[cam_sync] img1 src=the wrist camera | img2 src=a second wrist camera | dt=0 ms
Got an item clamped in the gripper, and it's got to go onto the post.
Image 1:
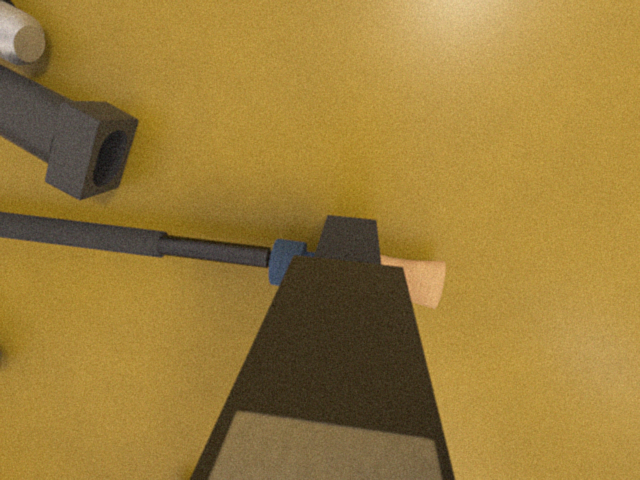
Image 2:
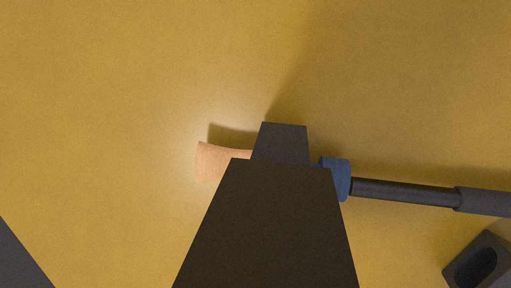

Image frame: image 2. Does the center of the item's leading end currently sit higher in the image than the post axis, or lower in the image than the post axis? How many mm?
Higher, 2.1 mm

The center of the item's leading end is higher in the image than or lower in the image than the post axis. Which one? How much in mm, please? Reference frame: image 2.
Higher, 2.1 mm

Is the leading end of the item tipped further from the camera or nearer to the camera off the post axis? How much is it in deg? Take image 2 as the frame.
Further, 1°

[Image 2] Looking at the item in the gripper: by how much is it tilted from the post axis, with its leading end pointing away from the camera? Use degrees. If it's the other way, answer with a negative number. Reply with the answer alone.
+1
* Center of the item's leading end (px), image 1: (274, 261)
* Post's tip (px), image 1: (268, 257)
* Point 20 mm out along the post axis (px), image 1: (317, 263)
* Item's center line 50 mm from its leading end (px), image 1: (398, 279)
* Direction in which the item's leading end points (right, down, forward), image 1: [-0.99, -0.13, 0.09]
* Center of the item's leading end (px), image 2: (345, 180)
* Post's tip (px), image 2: (350, 186)
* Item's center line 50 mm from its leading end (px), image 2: (232, 166)
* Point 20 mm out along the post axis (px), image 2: (304, 180)
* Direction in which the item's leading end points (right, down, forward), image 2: [0.99, 0.12, -0.05]
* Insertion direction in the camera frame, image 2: [0.99, 0.11, -0.07]
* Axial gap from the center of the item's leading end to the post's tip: 2.3 mm
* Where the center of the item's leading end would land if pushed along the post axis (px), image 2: (350, 181)
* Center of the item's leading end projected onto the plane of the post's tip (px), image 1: (269, 260)

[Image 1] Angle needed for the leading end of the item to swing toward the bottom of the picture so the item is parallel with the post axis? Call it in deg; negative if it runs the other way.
+1

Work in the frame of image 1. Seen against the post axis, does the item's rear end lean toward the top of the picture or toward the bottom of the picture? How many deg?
Down, 1°
